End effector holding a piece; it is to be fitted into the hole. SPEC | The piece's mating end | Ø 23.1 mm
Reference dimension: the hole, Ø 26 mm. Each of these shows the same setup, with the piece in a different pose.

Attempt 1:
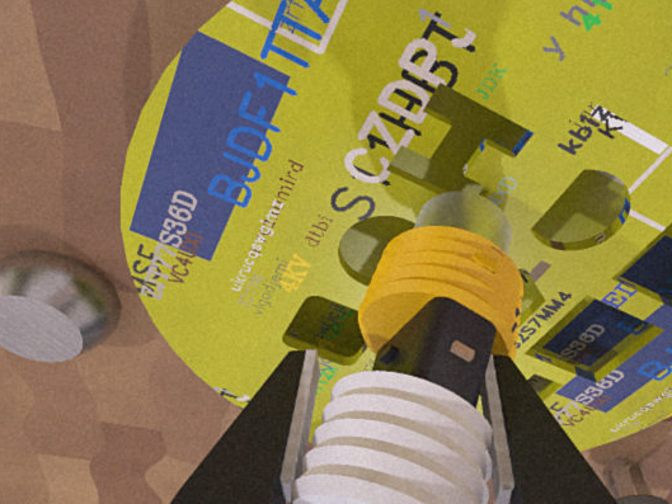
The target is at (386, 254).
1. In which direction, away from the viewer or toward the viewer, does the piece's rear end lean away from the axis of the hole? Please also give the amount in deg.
away, 3°
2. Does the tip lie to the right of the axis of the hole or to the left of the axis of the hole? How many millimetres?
right, 20.4 mm
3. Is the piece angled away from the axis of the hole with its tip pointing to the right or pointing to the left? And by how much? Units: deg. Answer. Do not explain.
right, 15°
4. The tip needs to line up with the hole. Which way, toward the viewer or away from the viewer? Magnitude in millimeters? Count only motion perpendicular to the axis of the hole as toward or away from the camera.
away, 10.8 mm
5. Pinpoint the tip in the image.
(464, 226)

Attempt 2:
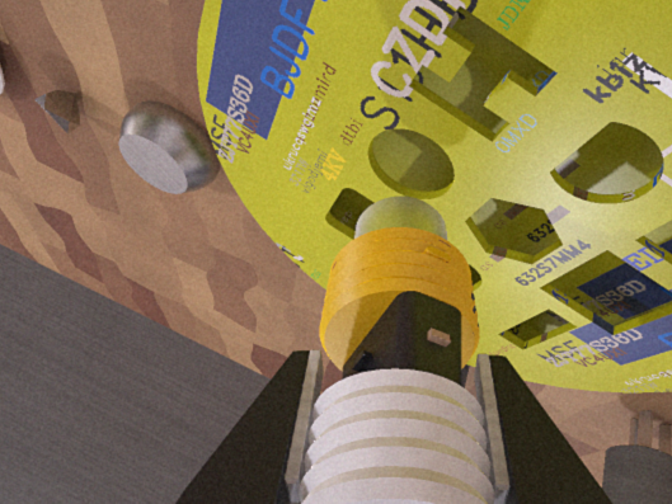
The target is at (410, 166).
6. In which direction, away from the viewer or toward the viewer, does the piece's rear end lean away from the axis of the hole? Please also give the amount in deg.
toward, 19°
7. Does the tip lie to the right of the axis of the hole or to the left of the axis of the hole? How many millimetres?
right, 6.0 mm
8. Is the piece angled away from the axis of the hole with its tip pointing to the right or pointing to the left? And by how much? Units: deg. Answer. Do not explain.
left, 15°
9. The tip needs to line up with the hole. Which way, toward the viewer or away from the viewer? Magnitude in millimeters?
toward, 0.2 mm
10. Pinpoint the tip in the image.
(401, 231)

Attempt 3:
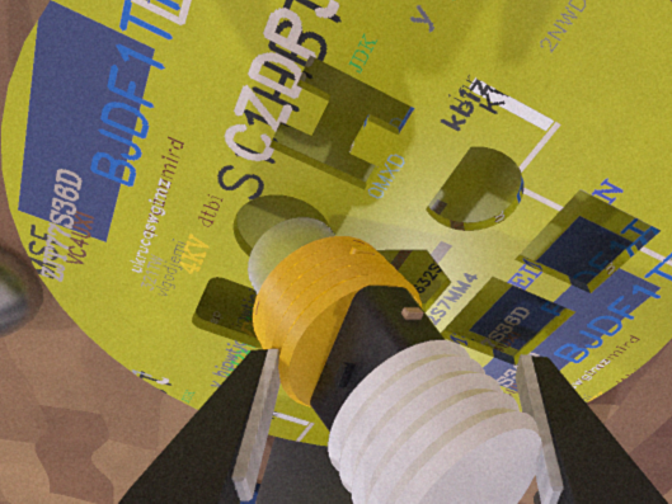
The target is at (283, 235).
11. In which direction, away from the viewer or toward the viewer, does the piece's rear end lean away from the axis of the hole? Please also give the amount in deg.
toward, 18°
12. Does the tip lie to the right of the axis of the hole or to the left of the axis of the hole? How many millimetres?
right, 4.0 mm
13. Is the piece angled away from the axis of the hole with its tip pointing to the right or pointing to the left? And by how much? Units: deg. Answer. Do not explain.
left, 28°
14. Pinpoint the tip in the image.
(292, 257)

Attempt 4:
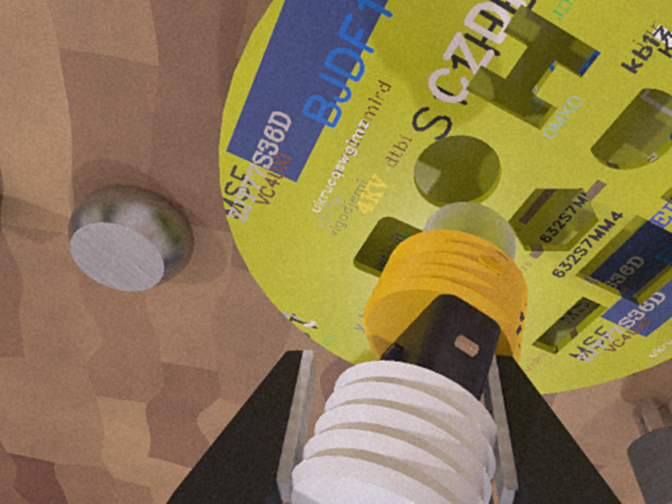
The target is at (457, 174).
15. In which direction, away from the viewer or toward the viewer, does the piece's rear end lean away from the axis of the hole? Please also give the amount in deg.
toward, 4°
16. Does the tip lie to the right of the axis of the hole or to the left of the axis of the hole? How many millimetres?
right, 0.6 mm
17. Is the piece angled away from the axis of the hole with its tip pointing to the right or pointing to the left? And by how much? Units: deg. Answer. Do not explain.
right, 16°
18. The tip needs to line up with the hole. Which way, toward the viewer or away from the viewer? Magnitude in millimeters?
toward, 2.1 mm
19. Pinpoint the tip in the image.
(470, 238)

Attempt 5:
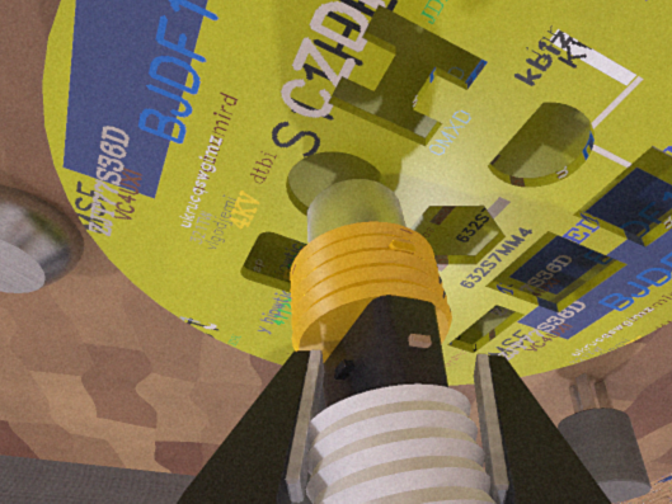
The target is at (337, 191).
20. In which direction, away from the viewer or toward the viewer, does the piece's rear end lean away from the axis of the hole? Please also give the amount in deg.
toward, 2°
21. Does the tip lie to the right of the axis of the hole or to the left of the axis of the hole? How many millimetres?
right, 4.9 mm
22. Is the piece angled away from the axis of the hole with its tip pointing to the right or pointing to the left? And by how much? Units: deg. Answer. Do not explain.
left, 11°
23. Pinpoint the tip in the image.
(354, 212)

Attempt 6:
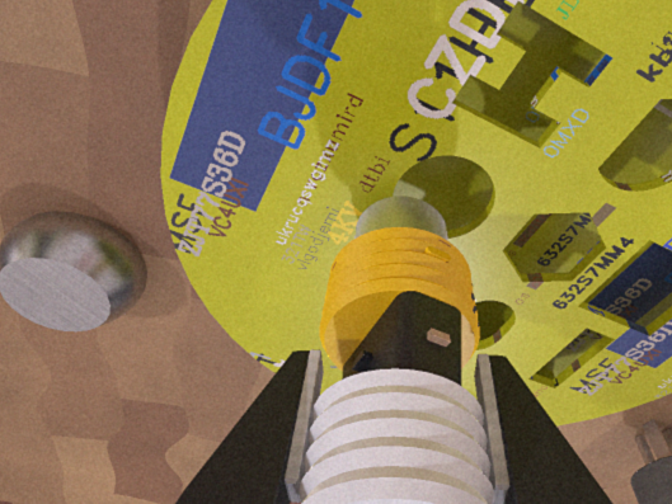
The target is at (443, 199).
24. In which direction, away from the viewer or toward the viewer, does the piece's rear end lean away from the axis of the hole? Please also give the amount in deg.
toward, 1°
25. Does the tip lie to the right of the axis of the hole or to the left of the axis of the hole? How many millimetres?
left, 11.6 mm
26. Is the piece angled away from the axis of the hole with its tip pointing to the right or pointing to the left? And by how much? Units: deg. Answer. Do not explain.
right, 2°
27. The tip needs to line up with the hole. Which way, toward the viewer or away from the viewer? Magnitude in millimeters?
toward, 5.7 mm
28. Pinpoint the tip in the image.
(401, 231)

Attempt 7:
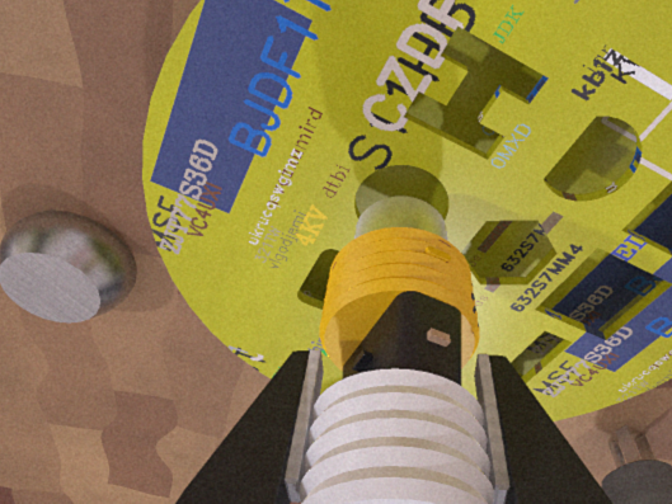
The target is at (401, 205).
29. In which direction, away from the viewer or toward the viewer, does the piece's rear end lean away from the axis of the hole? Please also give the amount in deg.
0°
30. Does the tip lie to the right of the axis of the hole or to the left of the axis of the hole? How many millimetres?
0.0 mm
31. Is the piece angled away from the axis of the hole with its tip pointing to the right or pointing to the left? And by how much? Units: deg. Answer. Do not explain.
0°
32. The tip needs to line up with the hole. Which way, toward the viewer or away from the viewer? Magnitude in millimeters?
0.0 mm
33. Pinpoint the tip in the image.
(401, 231)

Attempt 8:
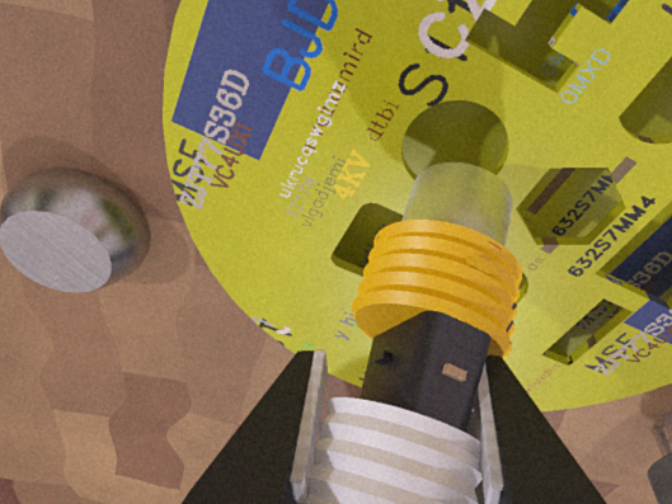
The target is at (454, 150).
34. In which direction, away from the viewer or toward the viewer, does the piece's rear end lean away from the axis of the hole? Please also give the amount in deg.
away, 18°
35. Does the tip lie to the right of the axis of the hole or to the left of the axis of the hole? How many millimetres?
right, 0.2 mm
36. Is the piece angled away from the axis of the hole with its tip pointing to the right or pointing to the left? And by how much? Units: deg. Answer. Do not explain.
right, 18°
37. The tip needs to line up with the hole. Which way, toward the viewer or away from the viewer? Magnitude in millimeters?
toward, 6.0 mm
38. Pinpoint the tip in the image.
(462, 193)
